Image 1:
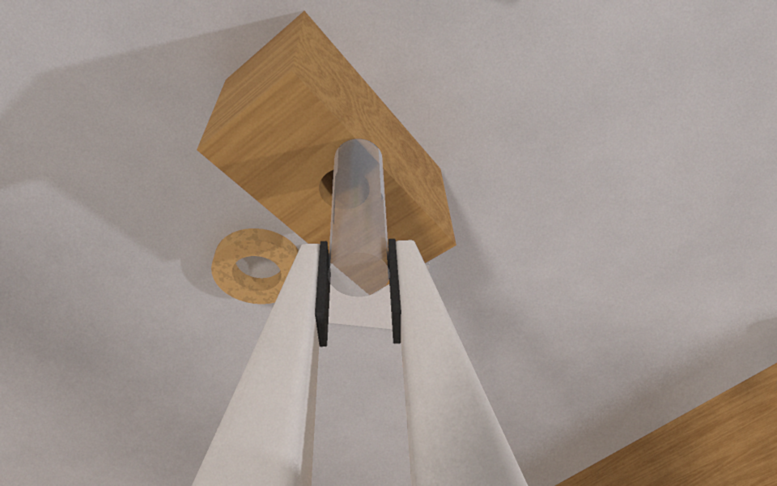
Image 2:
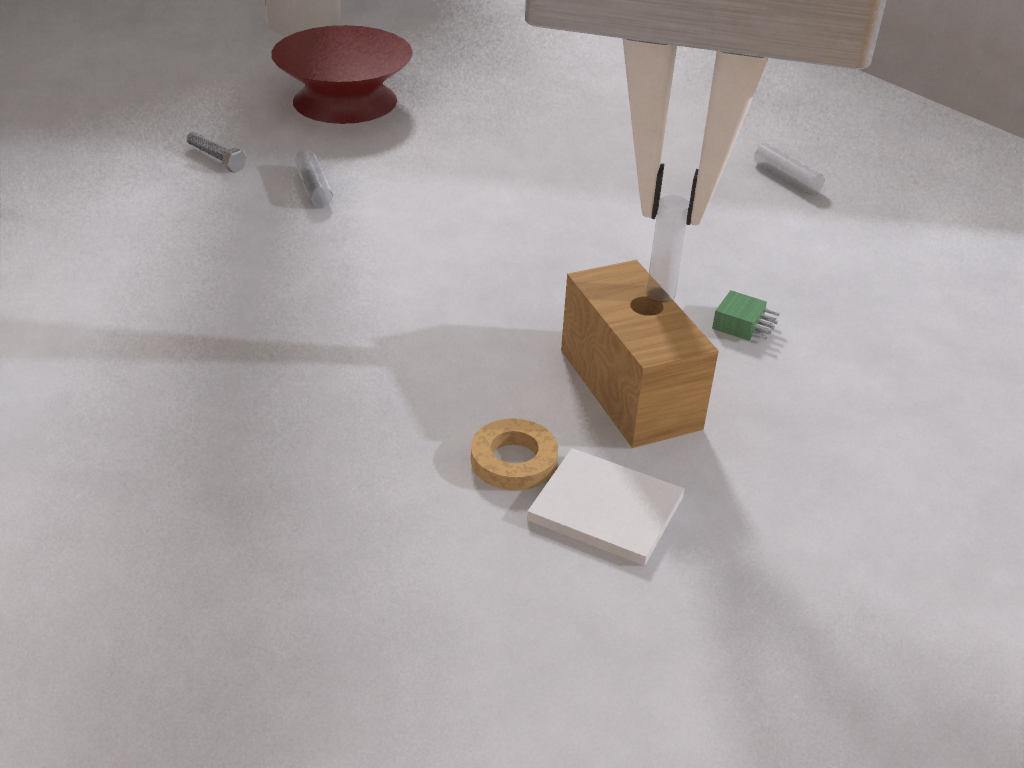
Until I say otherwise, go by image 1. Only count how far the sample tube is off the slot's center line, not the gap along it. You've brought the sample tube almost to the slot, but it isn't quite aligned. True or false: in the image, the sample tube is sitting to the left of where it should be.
False

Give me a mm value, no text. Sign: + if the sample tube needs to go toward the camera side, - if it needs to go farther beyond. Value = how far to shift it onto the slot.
-11

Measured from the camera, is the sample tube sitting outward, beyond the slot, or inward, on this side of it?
Inward
